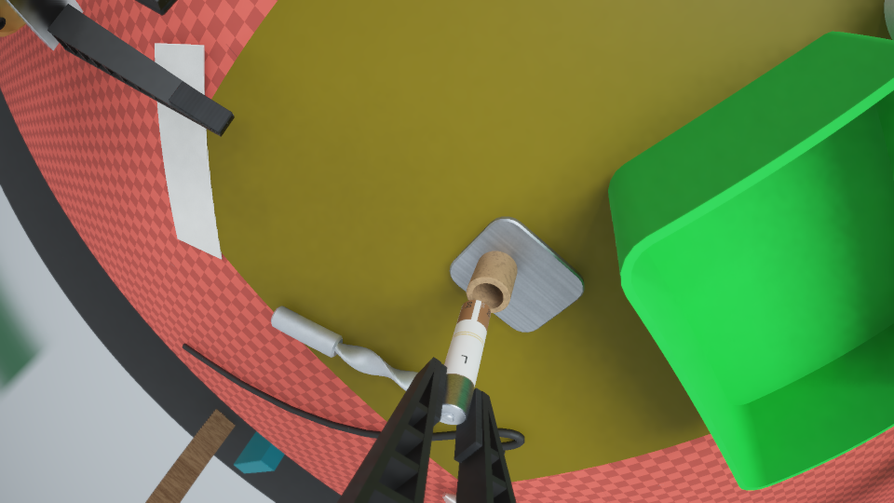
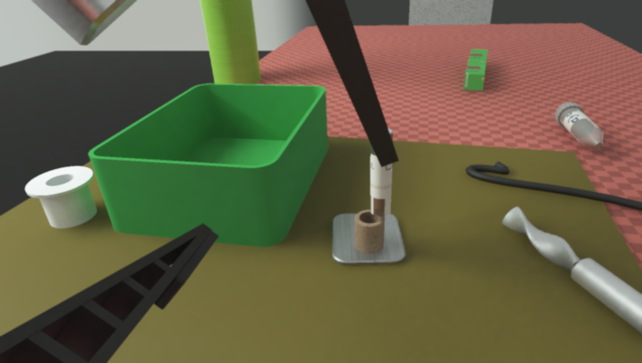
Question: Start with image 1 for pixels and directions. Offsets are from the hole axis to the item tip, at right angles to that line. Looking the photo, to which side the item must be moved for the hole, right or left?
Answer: Right

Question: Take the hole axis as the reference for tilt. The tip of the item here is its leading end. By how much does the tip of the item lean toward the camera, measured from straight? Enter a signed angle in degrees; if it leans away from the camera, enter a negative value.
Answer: 2°

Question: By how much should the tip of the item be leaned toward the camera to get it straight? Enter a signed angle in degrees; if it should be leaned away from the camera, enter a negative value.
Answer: -2°

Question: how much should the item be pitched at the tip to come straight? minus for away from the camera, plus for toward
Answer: -2°

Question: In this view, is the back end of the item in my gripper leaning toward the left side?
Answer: No

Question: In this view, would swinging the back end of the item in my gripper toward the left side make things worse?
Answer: No

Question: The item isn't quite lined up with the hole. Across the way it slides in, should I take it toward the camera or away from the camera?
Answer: toward

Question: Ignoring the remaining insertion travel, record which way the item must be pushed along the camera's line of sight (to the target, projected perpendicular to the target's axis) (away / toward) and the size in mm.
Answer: Toward, 5.2 mm
